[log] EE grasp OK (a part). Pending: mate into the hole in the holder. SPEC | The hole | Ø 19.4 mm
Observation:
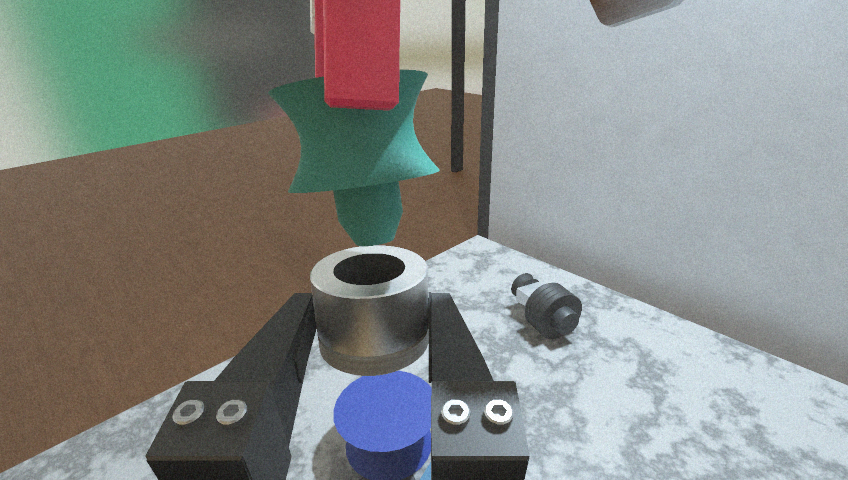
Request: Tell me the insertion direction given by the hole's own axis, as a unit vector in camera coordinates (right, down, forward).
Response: [0.01, 0.91, 0.40]
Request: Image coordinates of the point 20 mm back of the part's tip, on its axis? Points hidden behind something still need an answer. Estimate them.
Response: [362, 166]
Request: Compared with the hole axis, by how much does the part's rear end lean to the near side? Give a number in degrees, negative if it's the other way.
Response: -11
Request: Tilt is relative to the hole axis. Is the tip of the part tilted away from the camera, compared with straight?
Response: No
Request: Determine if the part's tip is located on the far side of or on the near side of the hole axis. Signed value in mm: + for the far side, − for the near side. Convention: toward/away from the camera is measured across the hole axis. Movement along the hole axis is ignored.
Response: 0.6
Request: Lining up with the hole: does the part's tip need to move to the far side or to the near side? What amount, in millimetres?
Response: 0.6 mm to the near side
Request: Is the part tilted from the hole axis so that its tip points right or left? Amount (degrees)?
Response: 5° right
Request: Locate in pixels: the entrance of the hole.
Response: [369, 268]
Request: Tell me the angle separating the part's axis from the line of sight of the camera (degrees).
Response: 78
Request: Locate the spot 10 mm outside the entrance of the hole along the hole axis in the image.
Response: [367, 233]
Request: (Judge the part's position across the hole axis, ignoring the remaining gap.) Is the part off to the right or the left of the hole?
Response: It's off to the right.
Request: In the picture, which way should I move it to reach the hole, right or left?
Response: left
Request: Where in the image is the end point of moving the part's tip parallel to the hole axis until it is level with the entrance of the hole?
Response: [376, 266]
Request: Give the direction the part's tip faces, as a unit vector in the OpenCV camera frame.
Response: [0.13, 0.96, 0.23]
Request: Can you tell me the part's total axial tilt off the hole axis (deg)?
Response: 12
